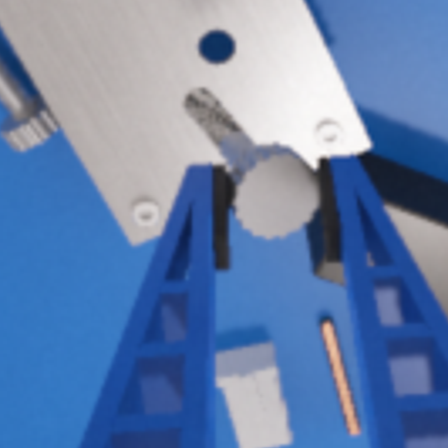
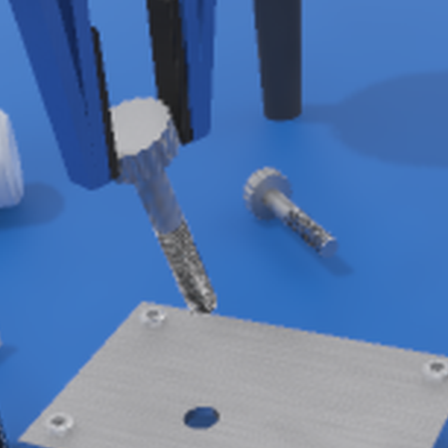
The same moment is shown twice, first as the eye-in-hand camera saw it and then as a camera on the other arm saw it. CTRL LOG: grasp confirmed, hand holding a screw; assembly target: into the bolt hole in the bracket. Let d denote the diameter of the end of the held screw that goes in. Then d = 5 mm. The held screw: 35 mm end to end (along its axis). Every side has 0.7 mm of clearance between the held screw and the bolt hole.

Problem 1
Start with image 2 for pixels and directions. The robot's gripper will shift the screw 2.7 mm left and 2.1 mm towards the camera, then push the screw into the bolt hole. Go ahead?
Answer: Not yet. Tilt the screw's back end 12° right and 12° away from the camera, pivoting on its leading end. Then make that move, and slide it straight in.
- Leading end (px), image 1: (197, 101)
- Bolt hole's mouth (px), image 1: (216, 47)
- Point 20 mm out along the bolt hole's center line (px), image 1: (219, 98)
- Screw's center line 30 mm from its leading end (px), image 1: (265, 182)
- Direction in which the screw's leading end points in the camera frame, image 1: [-0.35, -0.41, 0.84]
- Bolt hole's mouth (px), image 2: (201, 417)
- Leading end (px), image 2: (203, 306)
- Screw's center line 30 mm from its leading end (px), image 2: (140, 155)
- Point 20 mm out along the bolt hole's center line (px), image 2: (188, 318)
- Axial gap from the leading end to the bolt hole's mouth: 20.7 mm
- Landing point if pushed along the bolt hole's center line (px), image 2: (215, 408)
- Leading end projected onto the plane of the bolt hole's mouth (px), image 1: (196, 48)
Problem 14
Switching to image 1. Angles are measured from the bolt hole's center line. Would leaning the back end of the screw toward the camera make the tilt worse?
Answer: Yes
